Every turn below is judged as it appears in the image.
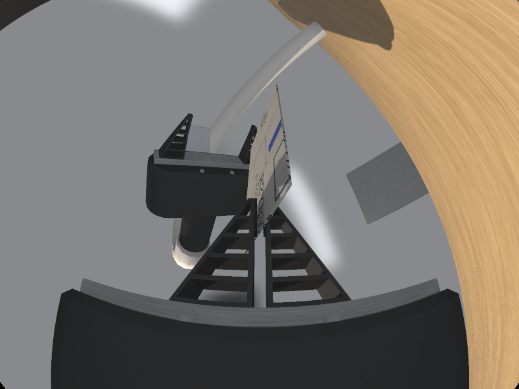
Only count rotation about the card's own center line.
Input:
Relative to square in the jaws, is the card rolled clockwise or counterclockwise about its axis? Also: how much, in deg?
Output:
clockwise, 18°
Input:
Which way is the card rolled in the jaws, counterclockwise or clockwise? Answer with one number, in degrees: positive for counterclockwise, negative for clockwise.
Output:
-18
